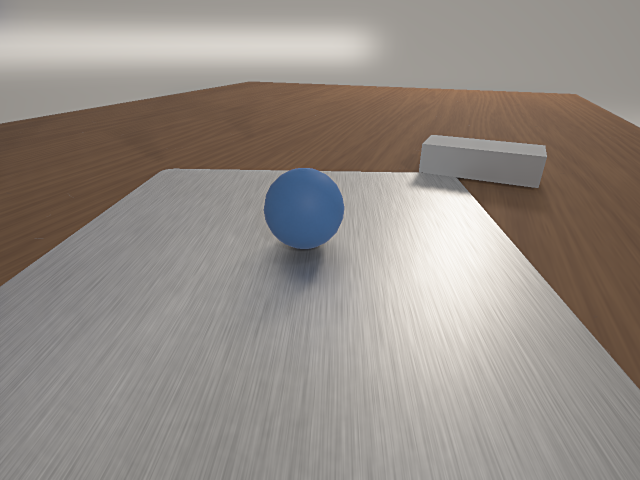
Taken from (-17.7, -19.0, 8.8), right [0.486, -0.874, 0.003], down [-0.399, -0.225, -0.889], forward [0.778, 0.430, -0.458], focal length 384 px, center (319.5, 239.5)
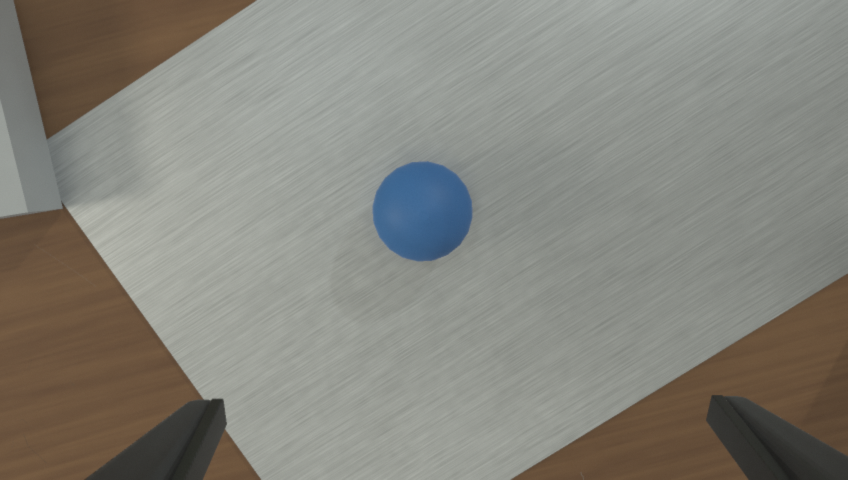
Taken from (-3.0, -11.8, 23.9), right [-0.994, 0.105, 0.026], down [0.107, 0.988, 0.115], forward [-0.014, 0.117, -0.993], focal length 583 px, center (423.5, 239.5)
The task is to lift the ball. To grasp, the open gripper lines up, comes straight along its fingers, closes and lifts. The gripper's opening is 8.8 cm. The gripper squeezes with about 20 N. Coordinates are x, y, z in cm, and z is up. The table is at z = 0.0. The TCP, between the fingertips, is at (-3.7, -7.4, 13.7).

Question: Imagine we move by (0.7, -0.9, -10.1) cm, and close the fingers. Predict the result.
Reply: The fingers miss it, and close on air.

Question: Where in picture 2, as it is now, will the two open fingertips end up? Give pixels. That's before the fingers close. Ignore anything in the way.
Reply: (292, 271) and (541, 270)

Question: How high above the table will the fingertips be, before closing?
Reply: 3.6 cm

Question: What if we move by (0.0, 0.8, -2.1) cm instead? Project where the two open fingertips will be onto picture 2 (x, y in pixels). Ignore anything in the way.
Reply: (261, 404) and (660, 402)

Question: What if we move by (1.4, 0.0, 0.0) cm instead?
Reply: (147, 419) and (631, 415)
